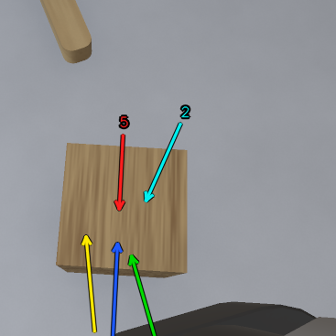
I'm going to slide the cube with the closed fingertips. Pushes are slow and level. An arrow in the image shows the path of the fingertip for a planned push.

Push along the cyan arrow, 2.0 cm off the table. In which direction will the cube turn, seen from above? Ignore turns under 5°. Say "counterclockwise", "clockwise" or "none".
clockwise
